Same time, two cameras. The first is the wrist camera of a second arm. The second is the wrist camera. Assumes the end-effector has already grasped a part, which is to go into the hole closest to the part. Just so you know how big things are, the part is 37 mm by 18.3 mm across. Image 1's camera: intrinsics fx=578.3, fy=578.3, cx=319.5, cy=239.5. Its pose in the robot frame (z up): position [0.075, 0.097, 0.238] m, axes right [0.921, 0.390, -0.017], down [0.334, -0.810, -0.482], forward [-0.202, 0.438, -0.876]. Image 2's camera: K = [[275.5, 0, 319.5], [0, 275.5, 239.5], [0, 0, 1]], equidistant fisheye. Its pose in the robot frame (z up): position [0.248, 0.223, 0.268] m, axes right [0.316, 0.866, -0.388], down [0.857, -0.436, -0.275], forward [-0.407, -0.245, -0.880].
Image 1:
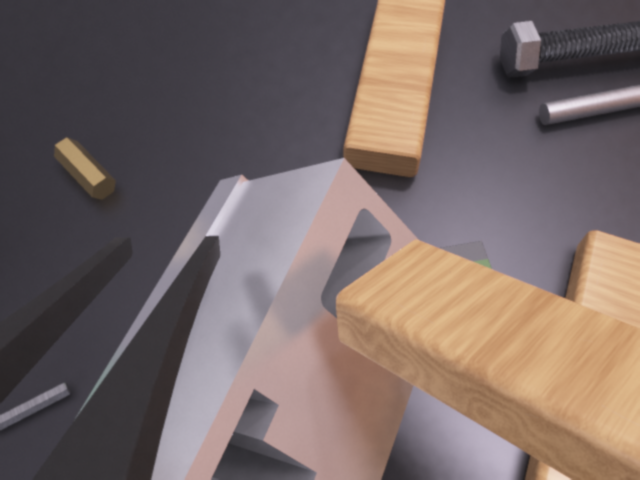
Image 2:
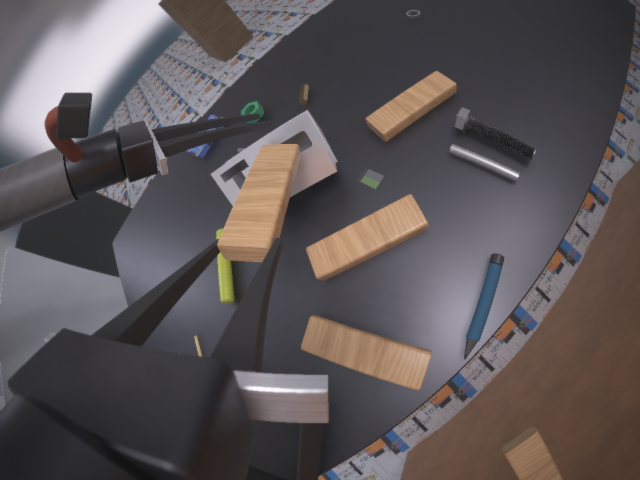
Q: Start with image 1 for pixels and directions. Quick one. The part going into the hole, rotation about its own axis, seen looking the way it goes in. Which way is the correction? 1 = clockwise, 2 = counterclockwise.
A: 2
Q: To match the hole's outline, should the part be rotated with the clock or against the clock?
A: against
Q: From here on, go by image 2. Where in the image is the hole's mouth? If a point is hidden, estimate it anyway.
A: [292, 146]
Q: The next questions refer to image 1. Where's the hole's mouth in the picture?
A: [358, 267]
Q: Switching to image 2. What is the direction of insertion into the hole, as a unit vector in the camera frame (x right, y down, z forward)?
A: [0.02, -0.46, 0.89]
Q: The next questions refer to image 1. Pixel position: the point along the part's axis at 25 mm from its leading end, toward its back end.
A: [451, 323]
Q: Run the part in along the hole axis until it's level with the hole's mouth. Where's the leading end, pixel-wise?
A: [341, 288]
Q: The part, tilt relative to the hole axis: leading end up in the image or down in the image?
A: Up
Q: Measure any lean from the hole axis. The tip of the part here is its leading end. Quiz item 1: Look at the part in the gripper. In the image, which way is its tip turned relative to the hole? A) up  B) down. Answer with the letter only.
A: A
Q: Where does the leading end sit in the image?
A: [378, 288]
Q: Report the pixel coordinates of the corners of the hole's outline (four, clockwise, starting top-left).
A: [362, 203], [394, 237], [354, 333], [317, 302]
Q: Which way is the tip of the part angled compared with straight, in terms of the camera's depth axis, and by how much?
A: Toward the camera, 6°
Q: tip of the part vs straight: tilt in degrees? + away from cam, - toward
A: -6°
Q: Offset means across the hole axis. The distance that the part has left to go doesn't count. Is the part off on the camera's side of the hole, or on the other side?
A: the camera's side
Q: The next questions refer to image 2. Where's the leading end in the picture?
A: [281, 151]
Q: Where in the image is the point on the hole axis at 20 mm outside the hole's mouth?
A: [290, 149]
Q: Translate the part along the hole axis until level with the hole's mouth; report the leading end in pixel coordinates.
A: [283, 149]
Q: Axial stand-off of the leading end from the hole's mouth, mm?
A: 15 mm
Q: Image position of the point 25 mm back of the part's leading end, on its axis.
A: [275, 166]
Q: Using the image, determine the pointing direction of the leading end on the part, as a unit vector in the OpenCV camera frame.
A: [0.10, -0.77, 0.63]
